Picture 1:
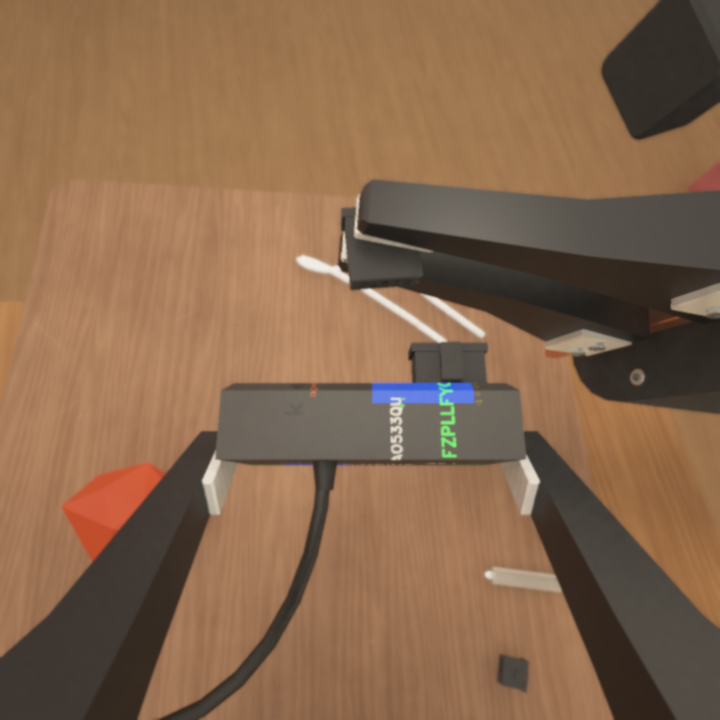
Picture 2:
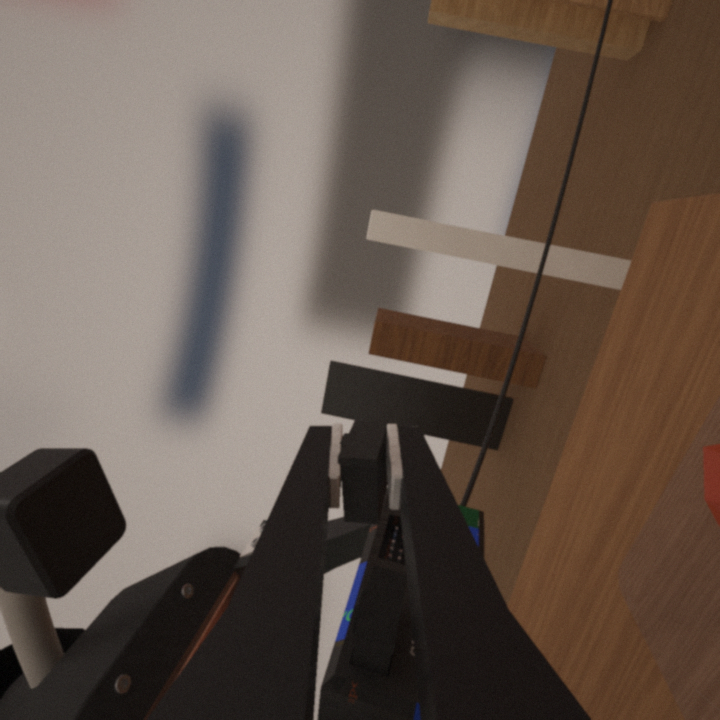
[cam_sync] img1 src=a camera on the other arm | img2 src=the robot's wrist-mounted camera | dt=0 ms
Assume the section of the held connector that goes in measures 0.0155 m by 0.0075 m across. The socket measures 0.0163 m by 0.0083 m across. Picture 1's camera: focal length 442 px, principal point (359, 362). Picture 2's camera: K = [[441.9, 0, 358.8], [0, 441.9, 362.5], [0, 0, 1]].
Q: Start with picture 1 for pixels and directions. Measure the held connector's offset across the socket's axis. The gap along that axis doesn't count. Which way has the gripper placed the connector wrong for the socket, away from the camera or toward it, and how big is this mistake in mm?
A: Toward the camera, 8.1 mm.

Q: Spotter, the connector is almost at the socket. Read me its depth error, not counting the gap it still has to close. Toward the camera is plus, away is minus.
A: +8.1 mm

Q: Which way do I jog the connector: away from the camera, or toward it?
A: away

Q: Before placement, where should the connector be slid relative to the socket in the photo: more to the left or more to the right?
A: It should be slid more to the left.

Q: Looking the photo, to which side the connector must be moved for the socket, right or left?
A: Left

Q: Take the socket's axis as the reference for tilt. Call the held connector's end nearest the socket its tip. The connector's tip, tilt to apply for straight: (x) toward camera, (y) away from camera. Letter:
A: x

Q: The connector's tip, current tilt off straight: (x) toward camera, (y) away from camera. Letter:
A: y

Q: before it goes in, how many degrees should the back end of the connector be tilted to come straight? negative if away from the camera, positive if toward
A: -9.9°

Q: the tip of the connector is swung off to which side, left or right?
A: right

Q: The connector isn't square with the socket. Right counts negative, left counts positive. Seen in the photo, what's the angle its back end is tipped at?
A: 5.3°

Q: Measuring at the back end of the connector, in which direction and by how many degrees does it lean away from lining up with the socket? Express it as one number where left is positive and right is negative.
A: +5.3°
